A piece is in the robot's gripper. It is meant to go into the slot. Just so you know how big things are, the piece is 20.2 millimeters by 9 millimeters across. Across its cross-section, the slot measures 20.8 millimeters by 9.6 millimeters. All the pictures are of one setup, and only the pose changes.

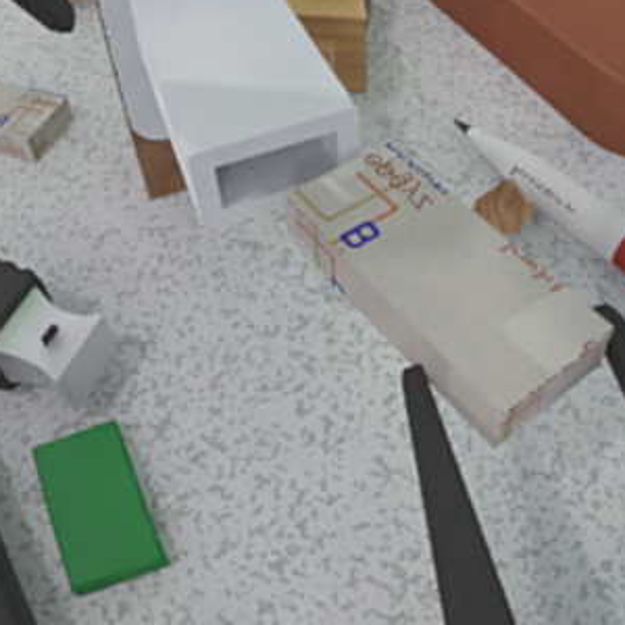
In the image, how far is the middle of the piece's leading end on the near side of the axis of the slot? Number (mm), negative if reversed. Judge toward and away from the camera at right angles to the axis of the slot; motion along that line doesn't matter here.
-2.5
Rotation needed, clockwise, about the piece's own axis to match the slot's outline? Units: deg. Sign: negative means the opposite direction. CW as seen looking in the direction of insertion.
-2
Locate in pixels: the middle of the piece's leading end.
(339, 188)
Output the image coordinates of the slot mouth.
(279, 170)

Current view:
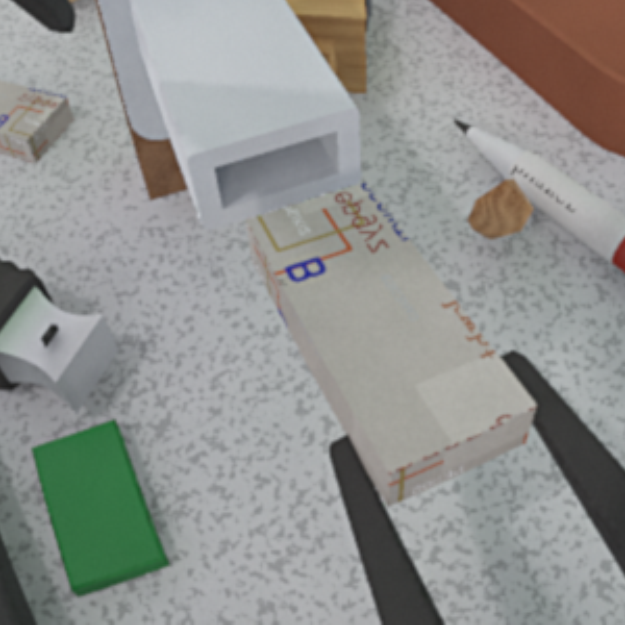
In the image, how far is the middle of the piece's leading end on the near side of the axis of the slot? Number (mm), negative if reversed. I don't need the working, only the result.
-3.8
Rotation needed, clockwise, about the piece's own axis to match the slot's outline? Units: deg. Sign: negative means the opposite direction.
-3
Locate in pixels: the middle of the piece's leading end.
(308, 221)
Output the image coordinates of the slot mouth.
(279, 170)
